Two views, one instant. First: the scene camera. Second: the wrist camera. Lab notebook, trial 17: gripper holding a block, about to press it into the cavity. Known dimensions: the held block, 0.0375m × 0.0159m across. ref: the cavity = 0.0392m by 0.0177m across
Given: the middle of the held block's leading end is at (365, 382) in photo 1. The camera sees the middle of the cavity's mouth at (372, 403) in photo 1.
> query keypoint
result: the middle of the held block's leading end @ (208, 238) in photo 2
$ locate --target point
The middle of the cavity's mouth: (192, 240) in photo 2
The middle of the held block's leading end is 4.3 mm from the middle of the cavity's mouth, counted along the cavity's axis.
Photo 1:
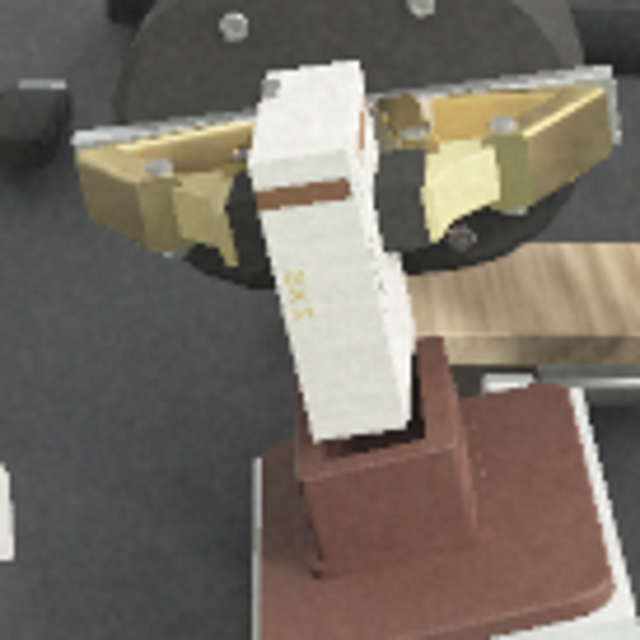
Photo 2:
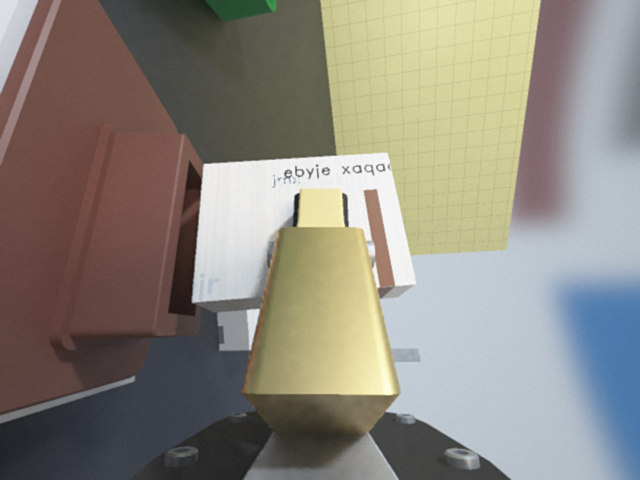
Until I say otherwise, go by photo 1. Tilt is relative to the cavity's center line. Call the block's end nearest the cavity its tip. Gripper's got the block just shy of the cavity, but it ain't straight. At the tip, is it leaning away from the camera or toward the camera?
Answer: Away
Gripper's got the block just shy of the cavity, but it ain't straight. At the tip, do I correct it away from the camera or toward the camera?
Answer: Toward
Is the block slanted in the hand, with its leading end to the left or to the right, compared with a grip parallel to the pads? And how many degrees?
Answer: right, 1.0 degrees
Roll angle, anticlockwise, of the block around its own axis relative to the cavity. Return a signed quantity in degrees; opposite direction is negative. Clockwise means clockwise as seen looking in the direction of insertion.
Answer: -5.2
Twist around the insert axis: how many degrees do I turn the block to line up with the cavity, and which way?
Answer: 5.2°, counterclockwise
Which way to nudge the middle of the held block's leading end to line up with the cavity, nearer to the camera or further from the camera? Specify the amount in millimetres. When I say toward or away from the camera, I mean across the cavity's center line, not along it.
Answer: further, 0.5 mm
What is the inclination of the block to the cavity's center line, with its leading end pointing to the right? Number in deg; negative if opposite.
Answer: -1.9
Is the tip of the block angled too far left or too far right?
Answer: Too far left
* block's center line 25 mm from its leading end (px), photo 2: (299, 231)
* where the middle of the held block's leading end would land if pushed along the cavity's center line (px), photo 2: (192, 238)
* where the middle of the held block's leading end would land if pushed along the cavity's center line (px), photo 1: (371, 404)
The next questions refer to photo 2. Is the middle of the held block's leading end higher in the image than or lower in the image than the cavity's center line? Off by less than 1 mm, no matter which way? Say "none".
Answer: none
